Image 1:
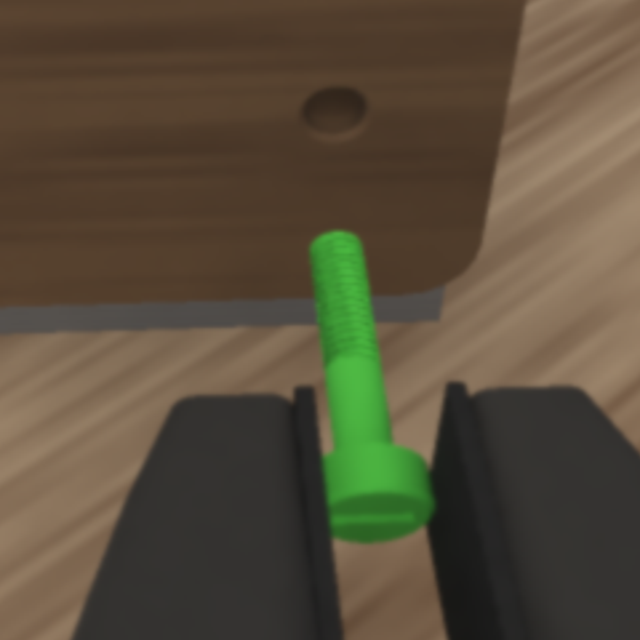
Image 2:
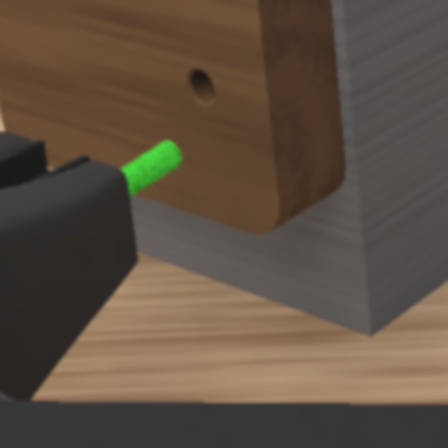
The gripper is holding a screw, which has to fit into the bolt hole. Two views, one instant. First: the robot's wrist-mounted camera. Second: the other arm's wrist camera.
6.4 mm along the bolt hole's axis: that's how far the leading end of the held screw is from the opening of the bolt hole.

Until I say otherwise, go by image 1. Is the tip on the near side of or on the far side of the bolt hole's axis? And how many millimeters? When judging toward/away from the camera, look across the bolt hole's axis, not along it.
7.3 mm to the far side
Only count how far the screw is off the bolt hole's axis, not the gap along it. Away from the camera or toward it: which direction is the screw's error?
Away from the camera.
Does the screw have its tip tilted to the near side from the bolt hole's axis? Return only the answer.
Yes
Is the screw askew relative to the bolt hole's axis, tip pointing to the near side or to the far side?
Near side
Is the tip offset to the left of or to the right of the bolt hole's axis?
Left
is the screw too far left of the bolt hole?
yes
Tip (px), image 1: [335, 247]
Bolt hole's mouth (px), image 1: [335, 115]
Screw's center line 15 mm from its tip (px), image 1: [361, 433]
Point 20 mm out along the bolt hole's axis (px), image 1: [373, 331]
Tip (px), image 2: [172, 153]
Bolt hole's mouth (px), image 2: [200, 87]
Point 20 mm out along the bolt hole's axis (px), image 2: [91, 140]
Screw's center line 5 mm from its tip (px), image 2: [145, 169]
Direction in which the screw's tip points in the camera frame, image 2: [0.58, -0.39, 0.71]
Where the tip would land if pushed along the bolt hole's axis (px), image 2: [204, 136]
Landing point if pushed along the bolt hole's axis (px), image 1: [326, 186]
